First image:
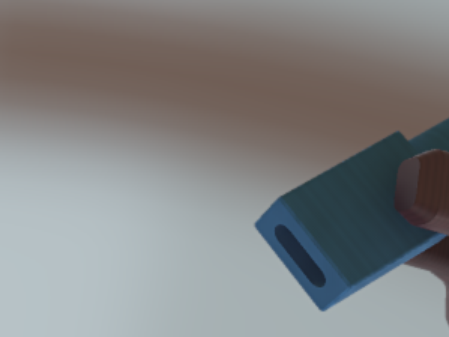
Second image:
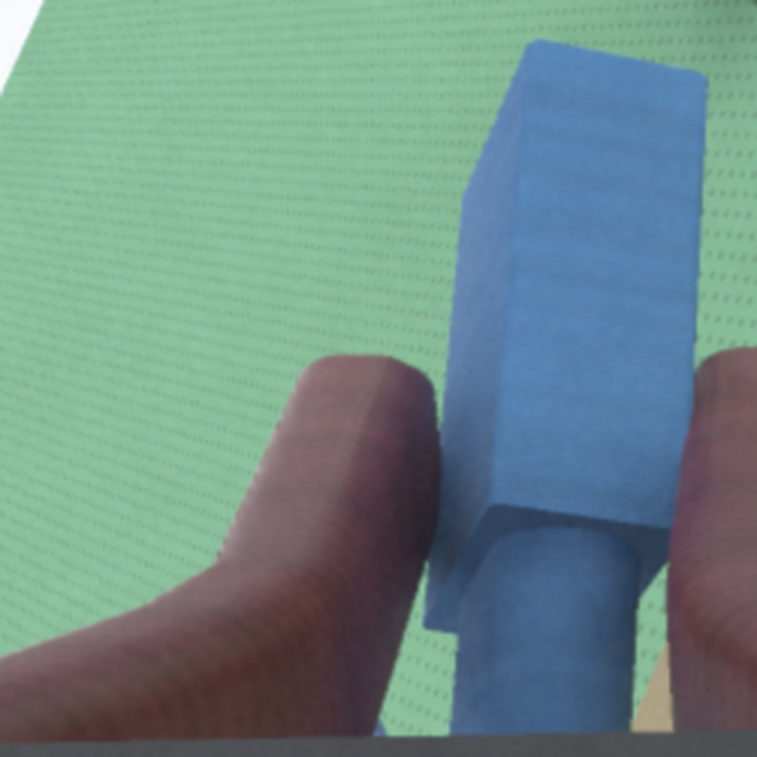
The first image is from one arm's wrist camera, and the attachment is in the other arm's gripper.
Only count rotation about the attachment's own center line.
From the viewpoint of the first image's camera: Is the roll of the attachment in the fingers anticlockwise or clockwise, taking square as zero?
anticlockwise

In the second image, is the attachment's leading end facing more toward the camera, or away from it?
away

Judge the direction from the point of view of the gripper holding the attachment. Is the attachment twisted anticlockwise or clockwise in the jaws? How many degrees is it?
20° clockwise

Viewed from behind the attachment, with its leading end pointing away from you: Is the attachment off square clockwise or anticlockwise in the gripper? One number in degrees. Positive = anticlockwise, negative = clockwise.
-20
